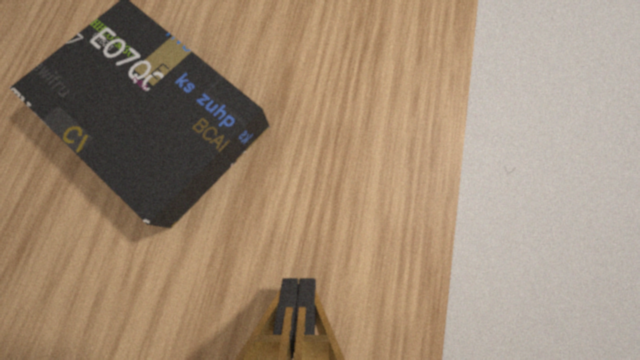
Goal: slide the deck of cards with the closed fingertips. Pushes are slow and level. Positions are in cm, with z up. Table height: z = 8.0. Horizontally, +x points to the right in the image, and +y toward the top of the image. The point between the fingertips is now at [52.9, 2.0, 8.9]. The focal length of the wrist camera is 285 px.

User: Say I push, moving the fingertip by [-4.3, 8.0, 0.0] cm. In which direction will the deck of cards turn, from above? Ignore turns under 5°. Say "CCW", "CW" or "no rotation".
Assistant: CCW
